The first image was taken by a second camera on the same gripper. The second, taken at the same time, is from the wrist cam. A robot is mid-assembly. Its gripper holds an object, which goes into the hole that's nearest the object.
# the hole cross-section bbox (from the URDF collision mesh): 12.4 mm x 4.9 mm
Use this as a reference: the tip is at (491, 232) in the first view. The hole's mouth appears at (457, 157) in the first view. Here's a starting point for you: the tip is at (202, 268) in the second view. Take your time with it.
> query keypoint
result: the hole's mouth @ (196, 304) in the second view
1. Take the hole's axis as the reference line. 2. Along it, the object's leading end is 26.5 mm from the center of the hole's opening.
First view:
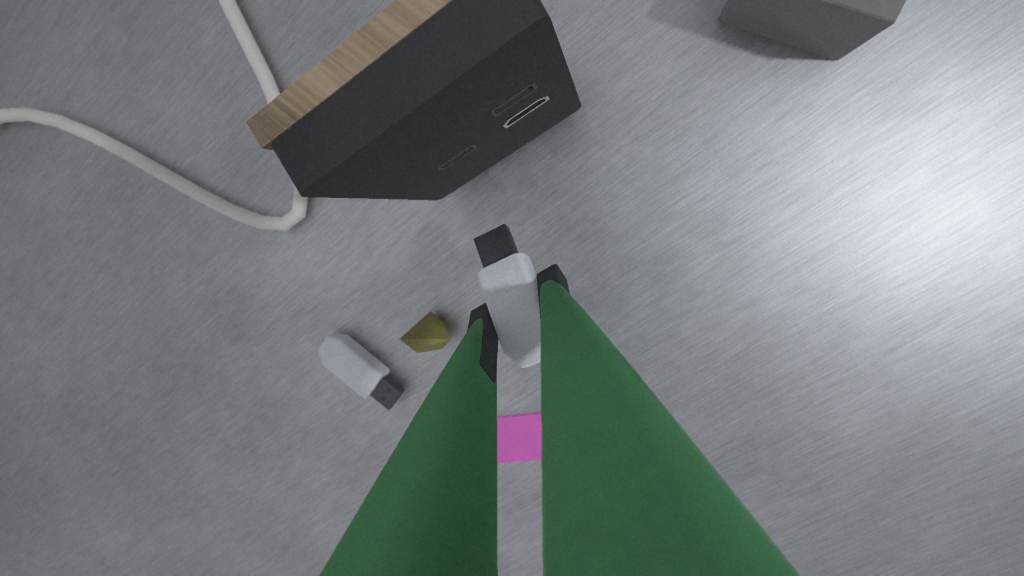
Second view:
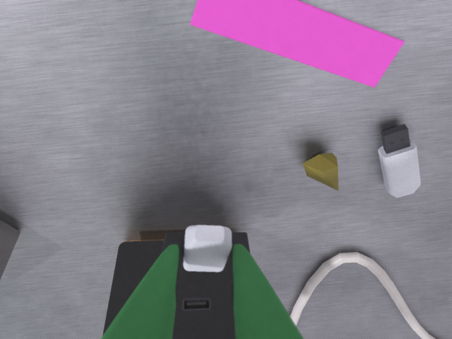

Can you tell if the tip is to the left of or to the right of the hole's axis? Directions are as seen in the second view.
Right
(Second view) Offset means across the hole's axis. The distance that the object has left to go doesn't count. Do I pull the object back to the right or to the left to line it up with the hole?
left
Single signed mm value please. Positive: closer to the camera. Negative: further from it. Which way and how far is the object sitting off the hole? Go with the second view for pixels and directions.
-2
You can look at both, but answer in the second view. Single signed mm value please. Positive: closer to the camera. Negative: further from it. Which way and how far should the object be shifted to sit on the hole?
2
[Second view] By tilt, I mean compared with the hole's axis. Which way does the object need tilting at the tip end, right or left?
Right
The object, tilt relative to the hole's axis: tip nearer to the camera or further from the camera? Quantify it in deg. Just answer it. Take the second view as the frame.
Further, 21.4 deg
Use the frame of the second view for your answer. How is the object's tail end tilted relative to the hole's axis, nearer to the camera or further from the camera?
Nearer
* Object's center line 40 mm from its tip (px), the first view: (531, 344)
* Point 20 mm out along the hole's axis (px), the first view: (488, 210)
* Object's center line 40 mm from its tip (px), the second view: (208, 238)
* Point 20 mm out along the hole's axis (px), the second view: (195, 280)
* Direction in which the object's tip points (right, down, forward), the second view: [-0.11, 0.49, 0.87]
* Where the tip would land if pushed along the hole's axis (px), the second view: (203, 300)
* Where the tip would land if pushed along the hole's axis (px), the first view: (451, 163)
